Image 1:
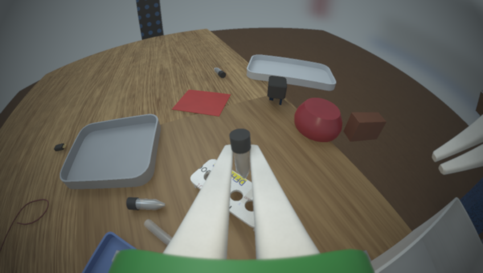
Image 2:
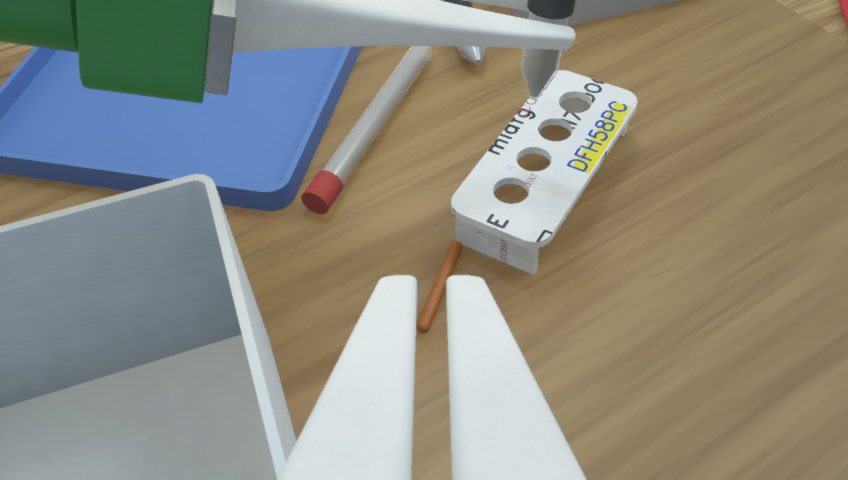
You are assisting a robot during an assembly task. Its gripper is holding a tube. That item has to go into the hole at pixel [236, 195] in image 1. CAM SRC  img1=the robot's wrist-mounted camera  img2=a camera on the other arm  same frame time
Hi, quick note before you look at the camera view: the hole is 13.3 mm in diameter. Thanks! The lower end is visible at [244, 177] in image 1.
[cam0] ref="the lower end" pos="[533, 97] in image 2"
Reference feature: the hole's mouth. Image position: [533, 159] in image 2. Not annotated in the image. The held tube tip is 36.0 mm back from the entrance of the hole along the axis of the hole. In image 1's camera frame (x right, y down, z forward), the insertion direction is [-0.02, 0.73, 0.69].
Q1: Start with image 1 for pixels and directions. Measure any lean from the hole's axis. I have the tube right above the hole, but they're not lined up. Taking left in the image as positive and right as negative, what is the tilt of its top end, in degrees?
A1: 6.1°

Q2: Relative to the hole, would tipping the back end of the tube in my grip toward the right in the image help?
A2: Yes

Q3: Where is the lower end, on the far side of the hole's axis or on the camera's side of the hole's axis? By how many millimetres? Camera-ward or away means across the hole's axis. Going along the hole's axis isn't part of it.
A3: camera's side, 3 mm

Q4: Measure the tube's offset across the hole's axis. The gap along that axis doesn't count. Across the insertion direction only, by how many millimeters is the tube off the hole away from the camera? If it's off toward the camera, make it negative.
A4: -3 mm

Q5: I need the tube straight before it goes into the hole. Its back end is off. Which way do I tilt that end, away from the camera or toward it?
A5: Toward the camera.

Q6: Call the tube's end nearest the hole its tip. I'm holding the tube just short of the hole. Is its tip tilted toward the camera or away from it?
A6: Toward the camera.
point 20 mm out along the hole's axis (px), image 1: [236, 184]
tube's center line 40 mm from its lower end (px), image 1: [240, 139]
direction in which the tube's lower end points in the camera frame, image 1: [0.08, 0.81, 0.58]
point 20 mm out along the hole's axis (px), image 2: [536, 119]
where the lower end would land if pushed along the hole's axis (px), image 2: [529, 172]
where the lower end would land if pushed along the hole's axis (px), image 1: [243, 198]
